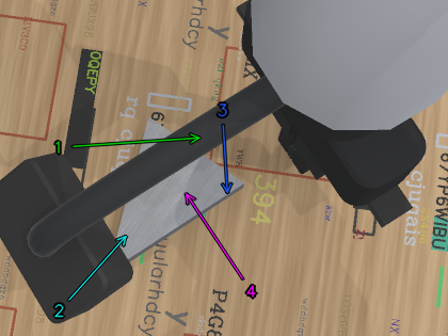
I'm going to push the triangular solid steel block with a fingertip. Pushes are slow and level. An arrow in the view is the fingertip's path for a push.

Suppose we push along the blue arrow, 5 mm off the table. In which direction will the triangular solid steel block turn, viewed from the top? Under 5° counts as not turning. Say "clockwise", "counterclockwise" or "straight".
clockwise
